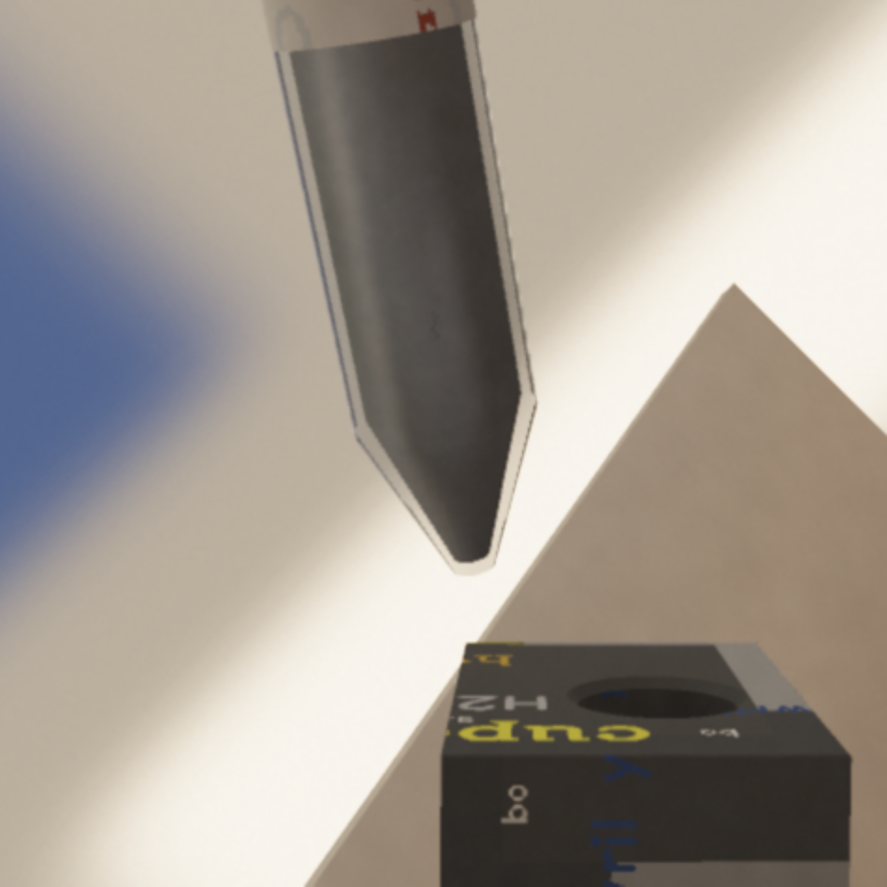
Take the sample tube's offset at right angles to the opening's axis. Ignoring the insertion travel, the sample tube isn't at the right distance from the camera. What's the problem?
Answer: It's too close to the camera.
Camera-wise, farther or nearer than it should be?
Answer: Nearer
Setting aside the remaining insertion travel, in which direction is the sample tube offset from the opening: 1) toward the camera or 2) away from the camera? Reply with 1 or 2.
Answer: 1
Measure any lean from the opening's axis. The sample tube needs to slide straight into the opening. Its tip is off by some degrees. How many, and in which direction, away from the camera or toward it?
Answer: 18.1 degrees, away from the camera.
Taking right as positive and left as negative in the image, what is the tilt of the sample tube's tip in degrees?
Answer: 8.5°
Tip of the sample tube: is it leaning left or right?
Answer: Right.
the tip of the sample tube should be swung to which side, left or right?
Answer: left
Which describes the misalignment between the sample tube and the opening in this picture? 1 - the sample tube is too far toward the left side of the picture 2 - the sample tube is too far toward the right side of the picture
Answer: 1
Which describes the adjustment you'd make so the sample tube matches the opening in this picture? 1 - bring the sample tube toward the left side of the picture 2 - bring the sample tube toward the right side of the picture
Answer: 2
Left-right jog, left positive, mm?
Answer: -12.5 mm
